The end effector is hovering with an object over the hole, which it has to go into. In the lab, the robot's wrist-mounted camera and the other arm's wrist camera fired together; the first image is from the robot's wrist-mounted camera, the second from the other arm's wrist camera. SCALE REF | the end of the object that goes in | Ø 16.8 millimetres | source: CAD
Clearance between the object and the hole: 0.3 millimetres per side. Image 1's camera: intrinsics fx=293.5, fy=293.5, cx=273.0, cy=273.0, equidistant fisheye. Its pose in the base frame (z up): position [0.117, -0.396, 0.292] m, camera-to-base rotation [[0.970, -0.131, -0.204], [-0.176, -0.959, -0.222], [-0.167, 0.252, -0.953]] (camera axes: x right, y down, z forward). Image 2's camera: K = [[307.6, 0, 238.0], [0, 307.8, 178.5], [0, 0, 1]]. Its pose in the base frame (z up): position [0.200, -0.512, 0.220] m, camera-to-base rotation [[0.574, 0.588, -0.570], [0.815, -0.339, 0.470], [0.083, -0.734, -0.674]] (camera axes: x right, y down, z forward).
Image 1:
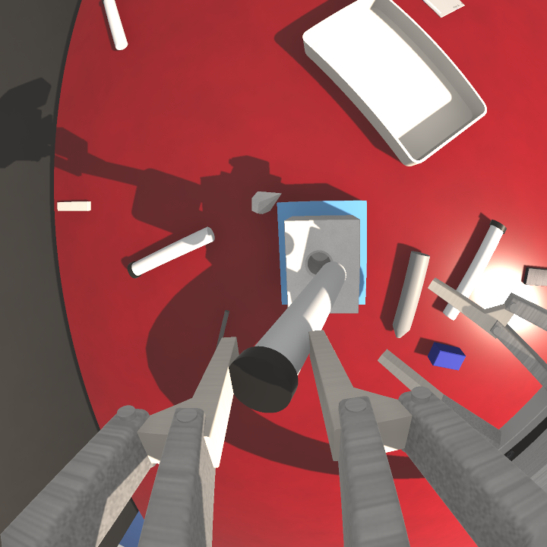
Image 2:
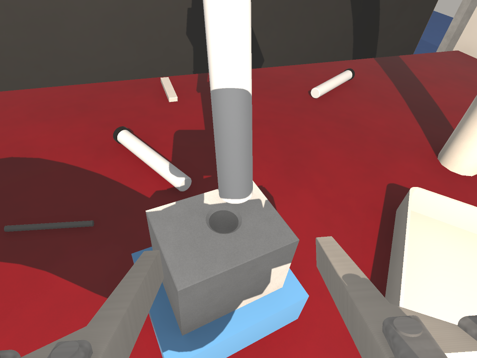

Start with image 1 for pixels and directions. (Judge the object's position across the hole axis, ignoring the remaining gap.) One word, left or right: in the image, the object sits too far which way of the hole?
right
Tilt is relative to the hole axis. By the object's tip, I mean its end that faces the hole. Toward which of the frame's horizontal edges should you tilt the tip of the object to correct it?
Toward the bottom edge
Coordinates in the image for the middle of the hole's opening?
(319, 264)
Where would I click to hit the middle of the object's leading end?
(333, 274)
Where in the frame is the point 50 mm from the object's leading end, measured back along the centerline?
(315, 302)
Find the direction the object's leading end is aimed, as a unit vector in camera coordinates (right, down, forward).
[0.36, -0.27, 0.89]
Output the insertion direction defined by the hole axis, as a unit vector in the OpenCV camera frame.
[0.17, -0.25, 0.95]
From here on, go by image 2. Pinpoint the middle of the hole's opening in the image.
(223, 219)
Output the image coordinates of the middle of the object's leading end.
(235, 194)
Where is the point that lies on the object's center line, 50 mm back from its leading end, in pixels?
(231, 95)
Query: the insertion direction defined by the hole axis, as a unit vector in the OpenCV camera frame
[-0.08, 0.73, 0.67]
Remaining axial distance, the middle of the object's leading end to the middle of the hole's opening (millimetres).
29.4 mm
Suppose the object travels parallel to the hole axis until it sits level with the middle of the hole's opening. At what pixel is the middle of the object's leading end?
(231, 231)
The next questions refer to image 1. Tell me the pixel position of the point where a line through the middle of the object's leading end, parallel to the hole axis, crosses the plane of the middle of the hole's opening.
(332, 263)
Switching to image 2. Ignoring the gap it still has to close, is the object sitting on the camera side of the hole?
Yes
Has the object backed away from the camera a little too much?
No
